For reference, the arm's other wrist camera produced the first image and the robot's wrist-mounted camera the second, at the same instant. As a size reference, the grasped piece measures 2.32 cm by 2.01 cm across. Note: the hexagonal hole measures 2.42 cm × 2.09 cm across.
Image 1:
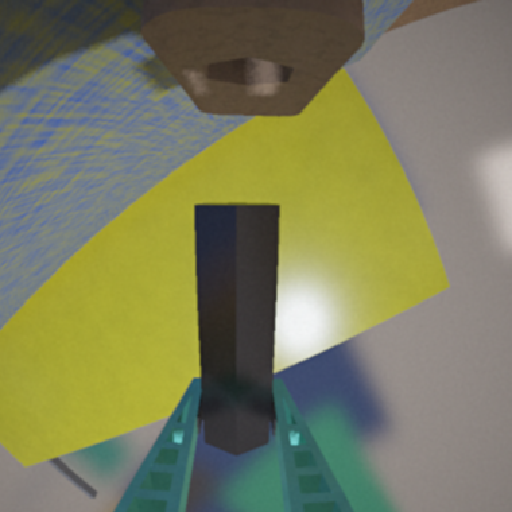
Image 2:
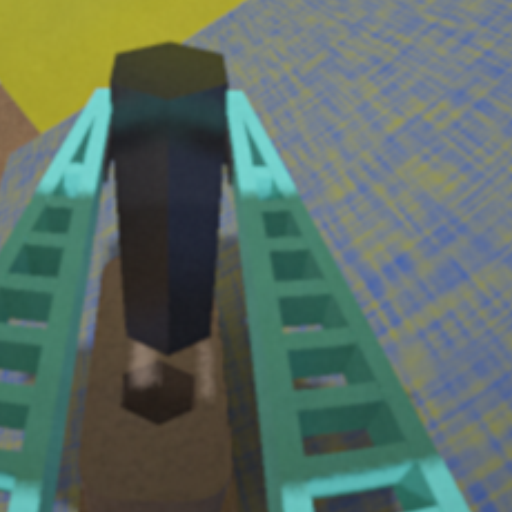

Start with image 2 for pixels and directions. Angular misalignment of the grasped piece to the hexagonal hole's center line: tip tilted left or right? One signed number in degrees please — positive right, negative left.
+1
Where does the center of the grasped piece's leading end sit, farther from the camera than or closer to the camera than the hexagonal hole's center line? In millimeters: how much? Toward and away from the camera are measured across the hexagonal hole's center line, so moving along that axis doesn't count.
0 mm
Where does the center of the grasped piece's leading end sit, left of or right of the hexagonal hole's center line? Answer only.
Right
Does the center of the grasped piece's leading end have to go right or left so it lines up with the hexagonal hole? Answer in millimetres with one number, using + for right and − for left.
-2
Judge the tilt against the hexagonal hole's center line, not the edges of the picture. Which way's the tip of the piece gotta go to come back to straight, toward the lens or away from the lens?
Toward
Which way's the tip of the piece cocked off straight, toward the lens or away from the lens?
Away
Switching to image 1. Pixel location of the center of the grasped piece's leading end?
(237, 203)
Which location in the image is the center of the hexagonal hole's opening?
(248, 73)
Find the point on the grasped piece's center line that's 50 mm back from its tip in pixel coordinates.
(237, 379)
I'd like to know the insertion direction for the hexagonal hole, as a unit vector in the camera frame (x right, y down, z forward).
[0.02, -0.91, -0.41]
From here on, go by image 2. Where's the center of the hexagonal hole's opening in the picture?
(158, 391)
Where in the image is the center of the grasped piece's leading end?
(168, 319)
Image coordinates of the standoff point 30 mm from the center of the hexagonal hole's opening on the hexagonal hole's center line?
(160, 329)
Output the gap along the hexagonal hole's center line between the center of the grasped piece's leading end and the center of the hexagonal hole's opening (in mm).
34 mm
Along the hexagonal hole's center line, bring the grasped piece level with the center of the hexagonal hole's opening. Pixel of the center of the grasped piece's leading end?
(165, 391)
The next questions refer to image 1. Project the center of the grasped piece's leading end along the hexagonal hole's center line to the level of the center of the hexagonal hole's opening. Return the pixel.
(240, 73)
